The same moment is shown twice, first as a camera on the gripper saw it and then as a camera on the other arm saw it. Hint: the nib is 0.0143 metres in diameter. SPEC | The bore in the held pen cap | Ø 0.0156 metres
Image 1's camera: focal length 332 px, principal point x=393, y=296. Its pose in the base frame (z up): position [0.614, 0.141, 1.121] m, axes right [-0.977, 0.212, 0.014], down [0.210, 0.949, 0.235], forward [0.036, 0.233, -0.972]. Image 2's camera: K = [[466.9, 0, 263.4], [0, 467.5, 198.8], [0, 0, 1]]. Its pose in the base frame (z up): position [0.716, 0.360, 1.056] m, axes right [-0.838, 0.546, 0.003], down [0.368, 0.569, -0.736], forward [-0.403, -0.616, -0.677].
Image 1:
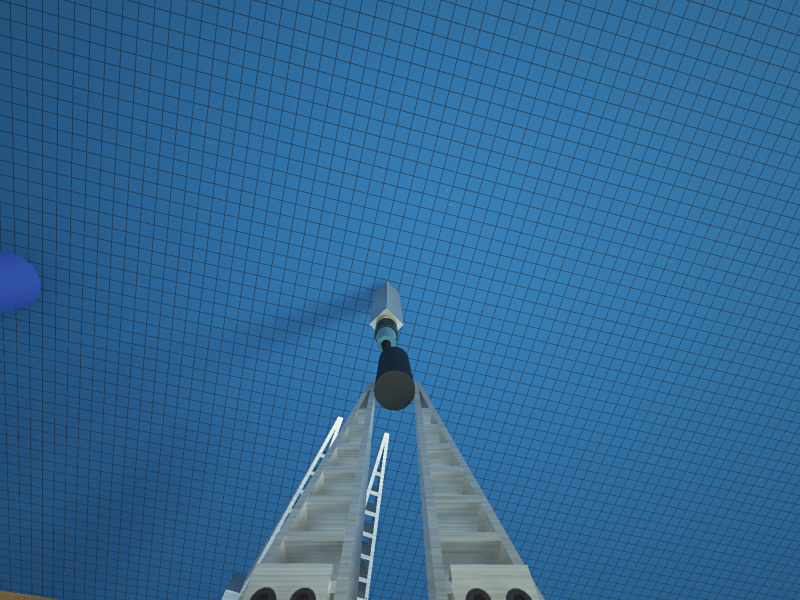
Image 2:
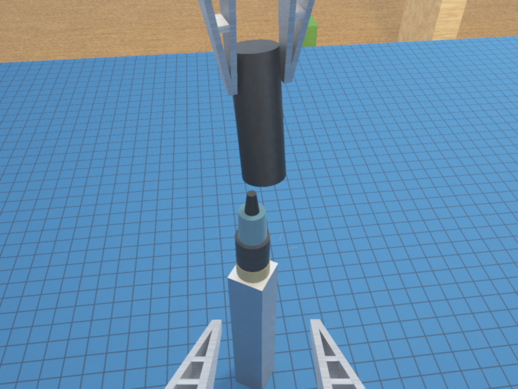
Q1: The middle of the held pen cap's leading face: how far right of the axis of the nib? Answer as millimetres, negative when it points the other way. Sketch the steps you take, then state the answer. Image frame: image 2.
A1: Leading end at x=264, y=175, nib at x=251, y=193
Gap along the axis ≈ 10.8 mm
Pushed straight on, it lands at x=264, y=194
Its miss has a component of 12.5 px right
Scale that way ≈ 2.22 px/mm
Offset = 12.5 / 2.22 = 5.6 mm
=> 5.6

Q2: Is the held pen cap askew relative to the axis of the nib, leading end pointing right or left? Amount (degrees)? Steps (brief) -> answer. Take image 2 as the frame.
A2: Leading end at x=264, y=175
50 mm back along its center line: x=254, y=61
If it were straight, that would be at x=264, y=69
The difference has a component of 9.6 px left
At about 2.71 px/mm, that's 9.6 / 2.71 = 3.5 mm
Its tail end leans asin(3.5 / 50) = 4° that way, so its leading end points right
=> Right, 4°

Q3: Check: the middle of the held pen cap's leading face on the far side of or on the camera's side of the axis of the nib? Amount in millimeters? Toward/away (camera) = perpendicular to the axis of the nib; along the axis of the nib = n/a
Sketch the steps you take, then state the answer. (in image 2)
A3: Image 2: leading end at x=264, y=175, nib at x=251, y=193
Image 1: leading end at x=393, y=361, nib at x=386, y=350
Let g be the gap along the axis, d the offset away from image 2's camera, and s the offset to the right in image 2
s ≈ 5.6 mm
In image 2 it looks 7.5 mm out along the axis: 0.74 g + 0.67 d - 0.01 s = 7.5
In image 1 it looks 6.5 mm out along the axis: 0.39 g - 0.87 d + 0.3 s = 6.5
Solving: g = 10.8 mm, d = -0.7 mm
=> Camera's side, 0.7 mm

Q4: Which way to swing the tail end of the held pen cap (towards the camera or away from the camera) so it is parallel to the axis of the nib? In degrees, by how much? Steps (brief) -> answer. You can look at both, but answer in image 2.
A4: If it were straight, the held pen cap would be seen about 50° from end-on
It's seen about 60° from end-on
Its tail end leans 60 - 50 = 10° away from the camera, so its leading end points towards the camera
=> Towards, 10°
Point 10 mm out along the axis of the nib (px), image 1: x=385, y=356
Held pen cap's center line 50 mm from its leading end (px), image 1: x=394, y=386
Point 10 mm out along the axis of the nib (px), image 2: x=251, y=176
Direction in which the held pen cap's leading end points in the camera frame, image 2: [0.07, 0.84, 0.54]
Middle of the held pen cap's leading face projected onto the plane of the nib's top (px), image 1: x=393, y=354
